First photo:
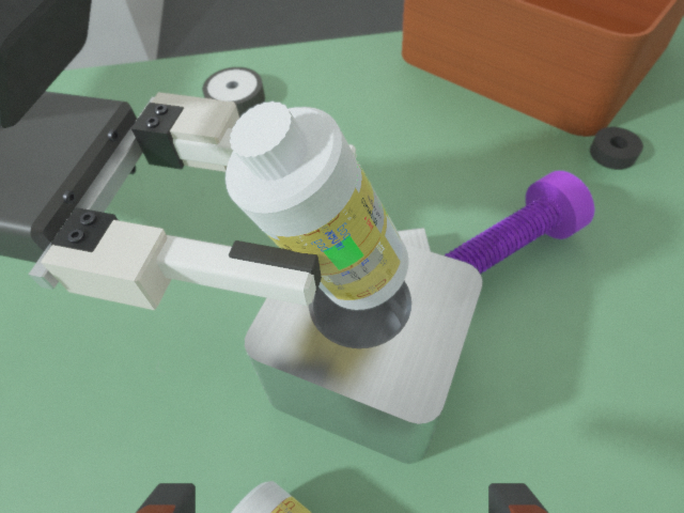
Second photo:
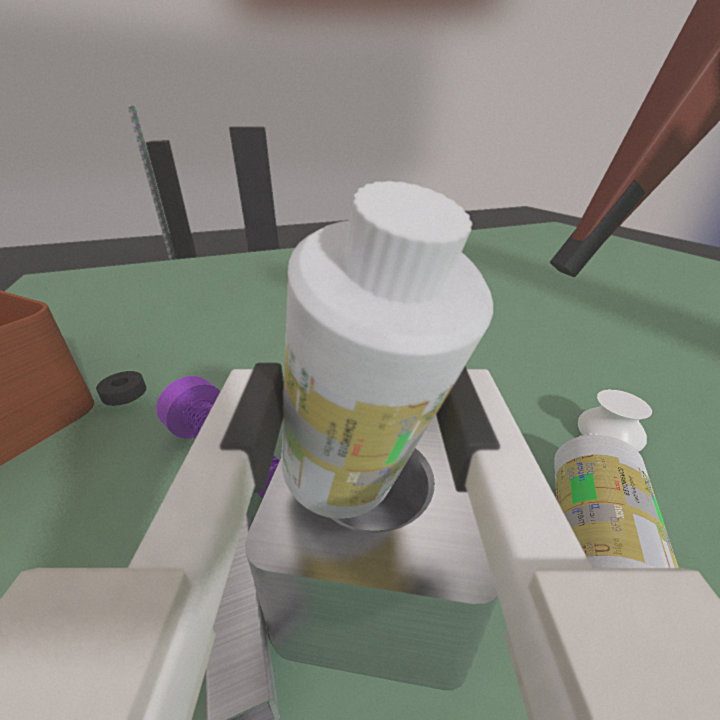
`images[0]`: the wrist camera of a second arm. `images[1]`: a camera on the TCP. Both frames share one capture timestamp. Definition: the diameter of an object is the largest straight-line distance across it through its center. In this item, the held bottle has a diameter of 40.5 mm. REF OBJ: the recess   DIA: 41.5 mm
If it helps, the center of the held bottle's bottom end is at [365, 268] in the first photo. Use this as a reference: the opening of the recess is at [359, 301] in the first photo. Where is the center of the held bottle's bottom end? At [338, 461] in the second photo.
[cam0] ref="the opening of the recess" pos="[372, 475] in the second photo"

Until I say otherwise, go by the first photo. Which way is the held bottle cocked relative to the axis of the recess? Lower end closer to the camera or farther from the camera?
Farther
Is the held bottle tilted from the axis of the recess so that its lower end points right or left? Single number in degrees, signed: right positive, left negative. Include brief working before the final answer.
Lower end at [365, 268]
50 mm back along its center line: [320, 209]
If it were straight, that would be at [364, 192]
The difference has a component of 43.9 px left
At about 2.76 px/mm, that's 43.9 / 2.76 = 15.9 mm
Its top leans asin(15.9 / 50) = 19° that way, so its lower end points right
=> 19
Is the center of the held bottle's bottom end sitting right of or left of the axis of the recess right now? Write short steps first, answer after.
Lower end at [365, 268], recess at [359, 301]
Gap along the axis ≈ 7.7 mm
Pushed straight in, it lands at [365, 277]
Its miss has a component of 6.0 px right
Scale that way ≈ 2.24 px/mm
Offset = 6.0 / 2.24 = 2.7 mm
=> Right
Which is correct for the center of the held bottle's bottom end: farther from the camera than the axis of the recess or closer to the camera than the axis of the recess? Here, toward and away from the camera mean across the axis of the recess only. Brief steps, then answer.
The first photo: lower end at [365, 268], recess at [359, 301]
The second photo: lower end at [338, 461], recess at [372, 475]
Let g be the gap along the axis, d the offset away from the first photo's camera, and s the offset to the right in the first photo
s ≈ 2.7 mm
In the first photo it looks 14.3 mm out along the axis: 0.5 g + 0.87 d - 0.01 s = 14.3
In the second photo it looks 4.3 mm out along the axis: 0.65 g - 0.22 d + 0.73 s = 4.3
Solving: g = 7.7 mm, d = 12.1 mm
=> Farther
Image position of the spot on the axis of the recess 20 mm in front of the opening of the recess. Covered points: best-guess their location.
[359, 276]
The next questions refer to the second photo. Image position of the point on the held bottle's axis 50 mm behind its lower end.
[364, 375]
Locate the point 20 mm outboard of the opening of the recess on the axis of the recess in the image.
[373, 435]
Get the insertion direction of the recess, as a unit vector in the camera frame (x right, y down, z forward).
[0.00, 0.85, 0.53]
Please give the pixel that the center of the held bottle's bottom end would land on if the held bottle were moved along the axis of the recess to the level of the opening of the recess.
[339, 476]
